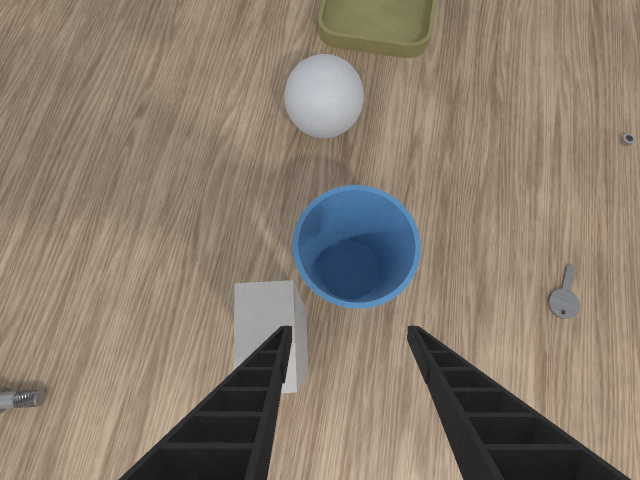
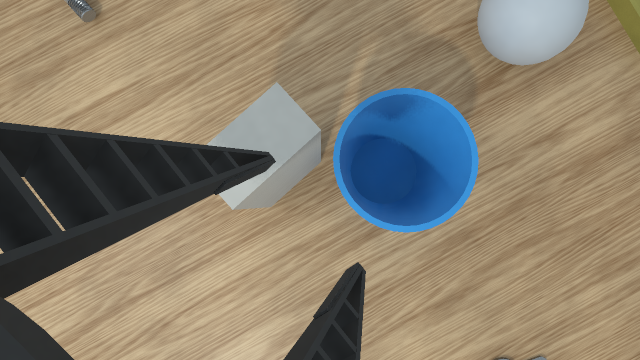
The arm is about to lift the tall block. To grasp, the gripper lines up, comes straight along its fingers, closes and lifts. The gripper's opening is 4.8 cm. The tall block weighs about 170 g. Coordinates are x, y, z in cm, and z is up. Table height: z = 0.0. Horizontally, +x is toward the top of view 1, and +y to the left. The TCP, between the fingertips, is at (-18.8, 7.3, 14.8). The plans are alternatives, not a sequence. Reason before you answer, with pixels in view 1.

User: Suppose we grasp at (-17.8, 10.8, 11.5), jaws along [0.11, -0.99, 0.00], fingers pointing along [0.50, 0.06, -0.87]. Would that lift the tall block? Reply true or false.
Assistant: Open fingertips: (230, 322) and (324, 311)
Their height above the table: 11.5 cm
Way in: clear.
The fingers overlap it by 1.7 cm from their tips.
Width at the pads: 2.8 cm
Once gripped, the pads press on it head-on.
Weight: about 170 g
Center of mass: (279, 340)
The pads can hold that.
Answer: true

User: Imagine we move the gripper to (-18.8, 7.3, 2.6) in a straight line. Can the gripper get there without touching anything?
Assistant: Path of the gripper's tip: (349, 332) to (339, 341)
Height above the table: 14.8 cm to 2.6 cm
After 1.9 cm, a finger hits the tall block at (289, 341).
Answer: No.
